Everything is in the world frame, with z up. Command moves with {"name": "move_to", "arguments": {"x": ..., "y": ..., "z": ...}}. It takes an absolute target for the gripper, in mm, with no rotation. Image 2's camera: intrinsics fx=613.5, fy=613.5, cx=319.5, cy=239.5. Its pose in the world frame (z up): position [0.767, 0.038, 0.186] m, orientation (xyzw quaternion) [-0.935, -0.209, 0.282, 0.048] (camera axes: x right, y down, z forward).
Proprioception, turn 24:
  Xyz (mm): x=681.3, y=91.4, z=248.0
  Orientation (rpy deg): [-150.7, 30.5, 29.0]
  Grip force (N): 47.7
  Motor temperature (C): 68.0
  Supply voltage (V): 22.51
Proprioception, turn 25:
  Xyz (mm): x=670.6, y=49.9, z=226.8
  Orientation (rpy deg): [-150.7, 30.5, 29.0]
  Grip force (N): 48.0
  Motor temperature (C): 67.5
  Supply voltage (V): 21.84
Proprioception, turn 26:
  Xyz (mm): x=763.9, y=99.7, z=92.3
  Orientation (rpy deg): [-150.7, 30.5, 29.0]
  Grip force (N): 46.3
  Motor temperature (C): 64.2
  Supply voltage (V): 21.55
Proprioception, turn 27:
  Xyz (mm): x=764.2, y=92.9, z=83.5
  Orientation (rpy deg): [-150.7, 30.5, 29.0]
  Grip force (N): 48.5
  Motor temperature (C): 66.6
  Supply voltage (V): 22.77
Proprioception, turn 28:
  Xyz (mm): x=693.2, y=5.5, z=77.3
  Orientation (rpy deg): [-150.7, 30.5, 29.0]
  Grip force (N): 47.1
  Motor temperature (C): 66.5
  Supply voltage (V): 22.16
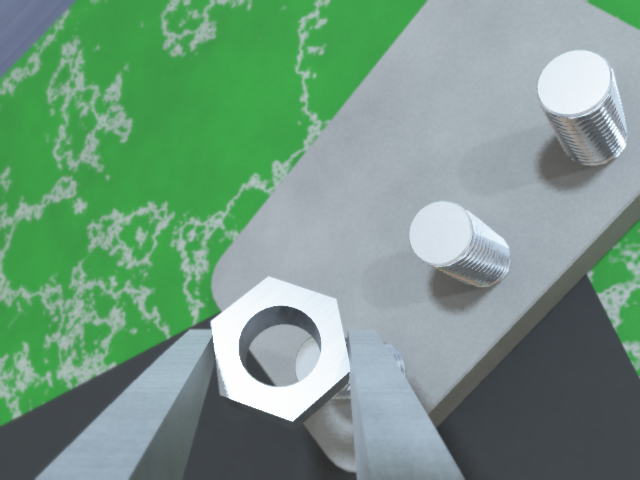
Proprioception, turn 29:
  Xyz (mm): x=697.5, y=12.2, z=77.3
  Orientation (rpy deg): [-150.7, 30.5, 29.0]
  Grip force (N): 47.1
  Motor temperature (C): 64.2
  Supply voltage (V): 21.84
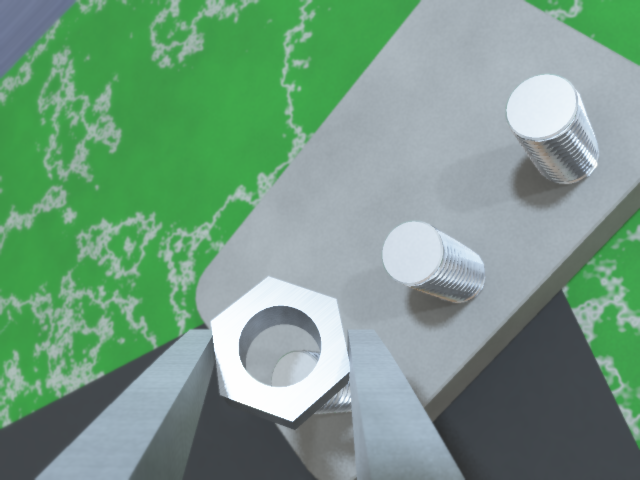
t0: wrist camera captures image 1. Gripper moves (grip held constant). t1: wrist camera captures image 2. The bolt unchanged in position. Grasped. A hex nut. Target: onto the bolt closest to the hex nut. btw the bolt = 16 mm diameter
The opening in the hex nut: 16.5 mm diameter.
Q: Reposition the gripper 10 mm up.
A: {"name": "move_to", "arguments": {"x": 697.5, "y": 12.2, "z": 87.3}}
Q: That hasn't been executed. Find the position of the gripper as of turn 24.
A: x=681.3, y=91.4, z=248.0
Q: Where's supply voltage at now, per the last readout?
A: 21.84 V
